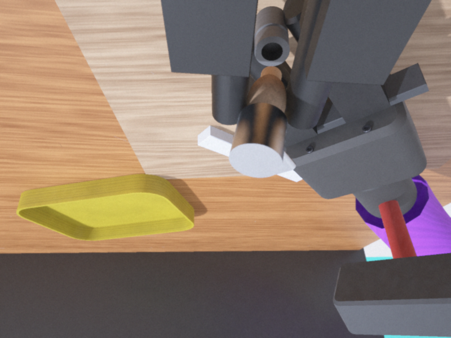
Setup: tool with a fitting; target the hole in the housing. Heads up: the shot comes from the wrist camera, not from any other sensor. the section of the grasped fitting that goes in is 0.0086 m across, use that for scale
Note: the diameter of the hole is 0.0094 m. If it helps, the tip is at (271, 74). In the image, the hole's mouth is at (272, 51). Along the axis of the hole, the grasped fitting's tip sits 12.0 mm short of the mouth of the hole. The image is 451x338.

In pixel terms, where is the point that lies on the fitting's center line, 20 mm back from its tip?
(265, 106)

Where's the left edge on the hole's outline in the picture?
(261, 52)

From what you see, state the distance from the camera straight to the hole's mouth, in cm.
15.0 cm

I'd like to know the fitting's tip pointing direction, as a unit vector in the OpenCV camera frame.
[0.19, -0.80, 0.57]

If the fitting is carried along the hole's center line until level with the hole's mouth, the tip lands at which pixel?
(270, 56)

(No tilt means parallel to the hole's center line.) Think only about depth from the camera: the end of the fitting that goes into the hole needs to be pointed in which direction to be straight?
Toward the camera

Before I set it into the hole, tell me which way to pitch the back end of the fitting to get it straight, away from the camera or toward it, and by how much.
Away from the camera by 4°

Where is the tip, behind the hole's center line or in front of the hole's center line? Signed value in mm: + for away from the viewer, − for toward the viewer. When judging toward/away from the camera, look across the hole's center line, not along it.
+2.0

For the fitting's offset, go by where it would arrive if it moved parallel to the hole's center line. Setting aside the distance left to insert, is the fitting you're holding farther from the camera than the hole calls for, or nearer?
Farther

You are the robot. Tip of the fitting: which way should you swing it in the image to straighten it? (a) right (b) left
b

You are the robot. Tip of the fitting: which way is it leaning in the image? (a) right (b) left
a

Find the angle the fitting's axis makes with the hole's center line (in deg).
9
